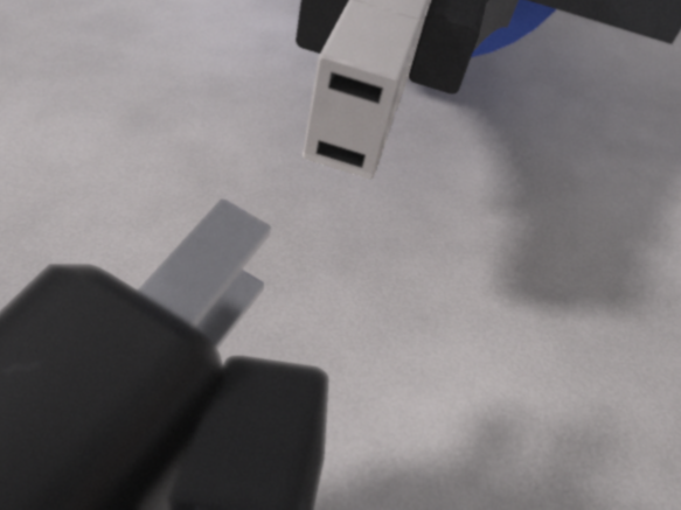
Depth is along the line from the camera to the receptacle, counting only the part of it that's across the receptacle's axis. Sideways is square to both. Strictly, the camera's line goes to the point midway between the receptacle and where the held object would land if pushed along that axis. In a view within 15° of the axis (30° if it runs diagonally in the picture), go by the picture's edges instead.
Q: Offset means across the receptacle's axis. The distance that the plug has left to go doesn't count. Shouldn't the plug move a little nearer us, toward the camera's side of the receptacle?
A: No

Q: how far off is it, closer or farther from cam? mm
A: closer, 1 mm

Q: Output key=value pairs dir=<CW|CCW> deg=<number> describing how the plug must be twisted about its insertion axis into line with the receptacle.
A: dir=CCW deg=2

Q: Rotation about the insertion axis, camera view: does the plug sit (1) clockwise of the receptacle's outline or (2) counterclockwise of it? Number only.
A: 1

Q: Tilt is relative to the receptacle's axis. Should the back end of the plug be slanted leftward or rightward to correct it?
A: It should be slanted rightward.

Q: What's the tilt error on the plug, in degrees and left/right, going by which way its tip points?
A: 12° right

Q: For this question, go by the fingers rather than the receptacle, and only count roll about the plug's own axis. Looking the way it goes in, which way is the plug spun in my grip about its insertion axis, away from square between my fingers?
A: Clockwise

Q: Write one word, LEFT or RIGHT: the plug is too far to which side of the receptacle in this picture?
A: LEFT

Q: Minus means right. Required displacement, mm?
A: -5 mm

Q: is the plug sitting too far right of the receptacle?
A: no

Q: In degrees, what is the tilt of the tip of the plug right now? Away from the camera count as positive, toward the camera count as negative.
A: -10°

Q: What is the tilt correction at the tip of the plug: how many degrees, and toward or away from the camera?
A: 10° away from the camera
